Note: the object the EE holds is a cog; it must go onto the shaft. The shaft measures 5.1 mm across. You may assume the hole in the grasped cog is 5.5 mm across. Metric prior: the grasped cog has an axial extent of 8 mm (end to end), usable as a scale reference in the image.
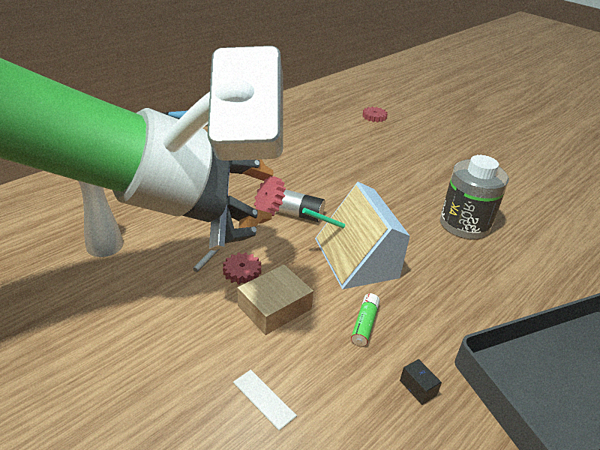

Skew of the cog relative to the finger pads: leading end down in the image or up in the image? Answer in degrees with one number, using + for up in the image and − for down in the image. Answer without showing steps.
-4
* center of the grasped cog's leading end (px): [273, 198]
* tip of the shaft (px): [303, 210]
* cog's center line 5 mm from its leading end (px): [268, 196]
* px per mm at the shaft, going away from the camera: 0.6
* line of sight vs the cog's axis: 60 degrees
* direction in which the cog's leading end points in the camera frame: [0.78, 0.28, 0.56]
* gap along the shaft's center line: 35.0 mm
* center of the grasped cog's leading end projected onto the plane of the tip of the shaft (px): [304, 210]
